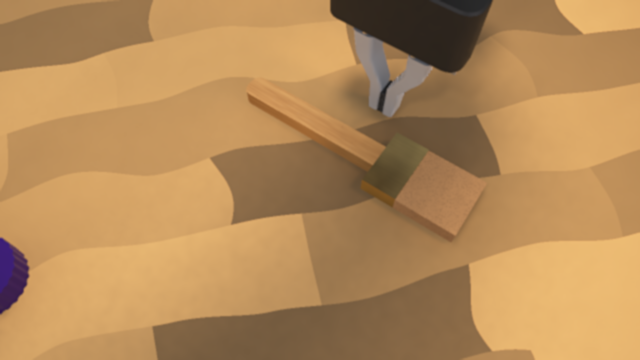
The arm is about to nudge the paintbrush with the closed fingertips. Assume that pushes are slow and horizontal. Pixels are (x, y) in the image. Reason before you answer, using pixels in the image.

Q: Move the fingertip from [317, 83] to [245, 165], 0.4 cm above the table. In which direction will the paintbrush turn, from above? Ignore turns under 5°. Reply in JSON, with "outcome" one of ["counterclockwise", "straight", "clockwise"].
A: Center of mass: [376, 159]
Looking along the push, its line passes 7.3 cm right of the center of mass.
Pushing on the right turns it counterclockwise.
Answer: {"outcome": "counterclockwise"}
